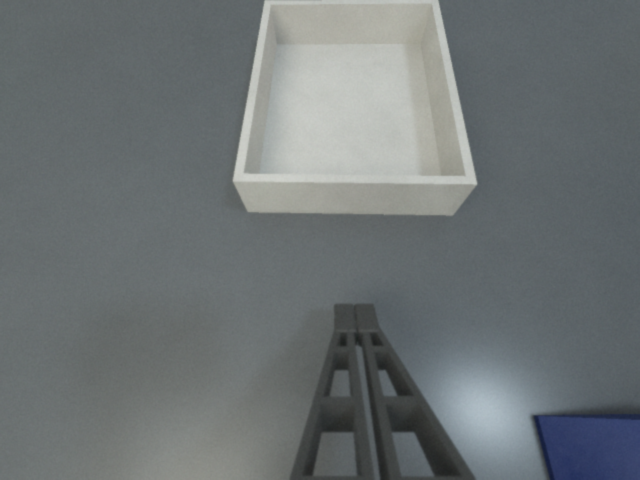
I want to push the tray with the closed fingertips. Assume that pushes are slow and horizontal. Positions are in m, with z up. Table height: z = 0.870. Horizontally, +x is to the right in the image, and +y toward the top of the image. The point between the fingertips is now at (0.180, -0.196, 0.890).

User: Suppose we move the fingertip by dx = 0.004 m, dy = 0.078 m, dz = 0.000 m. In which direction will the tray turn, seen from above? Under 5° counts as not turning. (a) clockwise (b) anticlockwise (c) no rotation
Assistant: c

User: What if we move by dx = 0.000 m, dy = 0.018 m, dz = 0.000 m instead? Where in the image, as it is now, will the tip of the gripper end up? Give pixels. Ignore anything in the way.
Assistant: (351, 264)

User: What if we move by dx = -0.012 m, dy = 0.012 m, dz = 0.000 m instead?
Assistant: (320, 279)

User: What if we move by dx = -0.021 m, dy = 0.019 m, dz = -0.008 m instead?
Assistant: (300, 270)

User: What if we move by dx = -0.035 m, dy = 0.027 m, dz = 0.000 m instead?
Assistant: (266, 245)
